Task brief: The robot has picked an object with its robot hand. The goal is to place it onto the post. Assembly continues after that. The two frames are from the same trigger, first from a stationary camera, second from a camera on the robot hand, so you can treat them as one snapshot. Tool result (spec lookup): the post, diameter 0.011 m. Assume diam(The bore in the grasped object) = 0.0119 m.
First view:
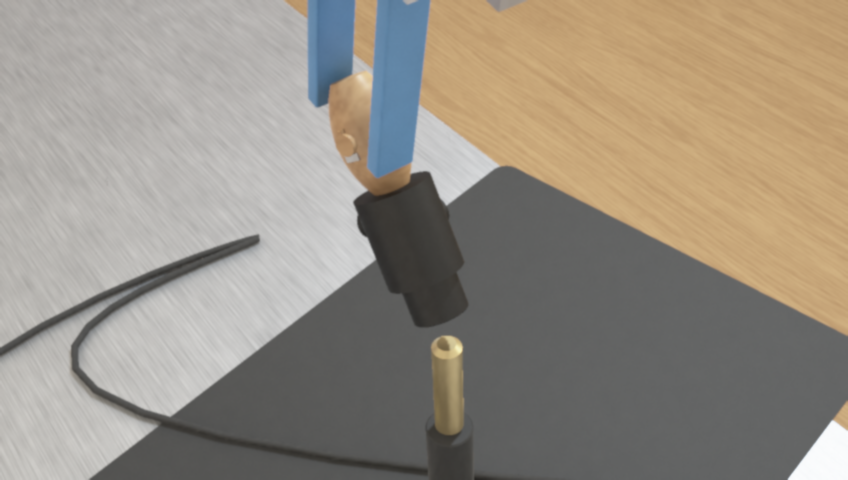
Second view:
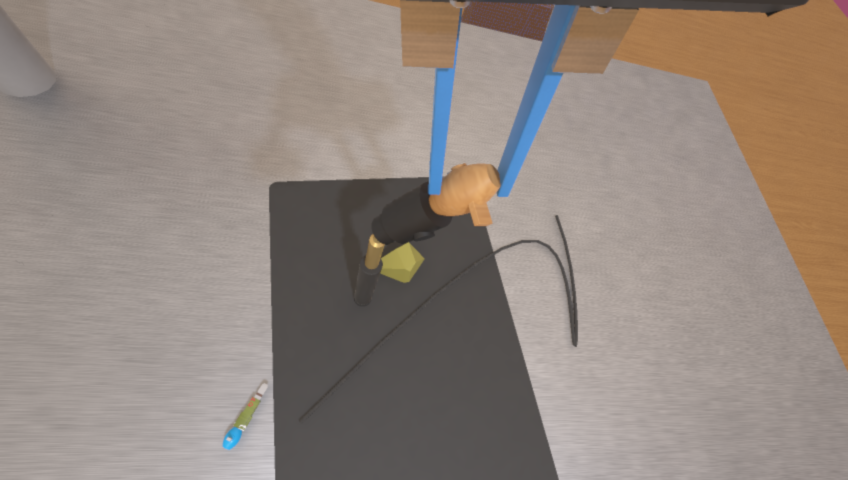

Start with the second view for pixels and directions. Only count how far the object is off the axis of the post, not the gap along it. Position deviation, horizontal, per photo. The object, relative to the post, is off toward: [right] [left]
Right
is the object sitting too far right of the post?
yes
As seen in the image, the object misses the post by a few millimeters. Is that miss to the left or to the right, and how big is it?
To the right, 2.0 mm
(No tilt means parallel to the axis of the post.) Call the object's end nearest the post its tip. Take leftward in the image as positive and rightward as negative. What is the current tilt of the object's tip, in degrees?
32°
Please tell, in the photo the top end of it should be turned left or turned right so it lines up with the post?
left
